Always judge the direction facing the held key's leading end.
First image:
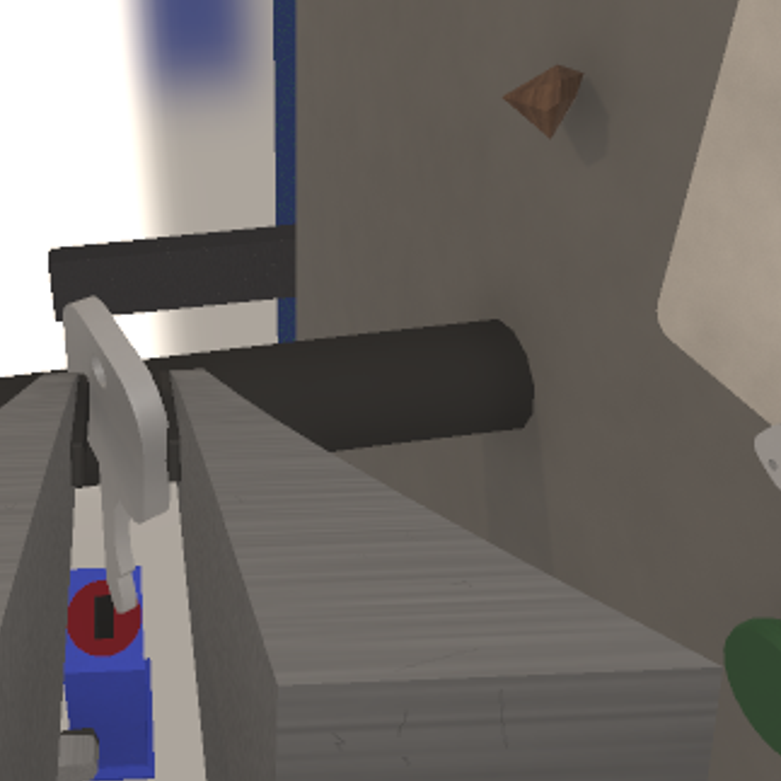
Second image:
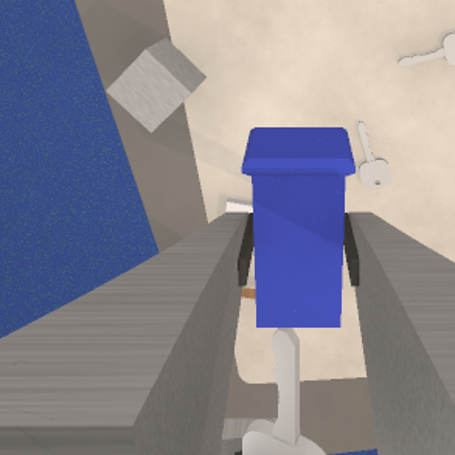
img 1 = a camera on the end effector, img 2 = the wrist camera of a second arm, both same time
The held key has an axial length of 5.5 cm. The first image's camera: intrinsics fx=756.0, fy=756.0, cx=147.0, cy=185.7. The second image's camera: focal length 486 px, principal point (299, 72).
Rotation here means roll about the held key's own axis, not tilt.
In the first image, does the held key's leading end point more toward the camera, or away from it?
Away
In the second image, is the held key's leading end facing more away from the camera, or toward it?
Toward
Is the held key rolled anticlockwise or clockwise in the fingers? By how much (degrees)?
25° clockwise
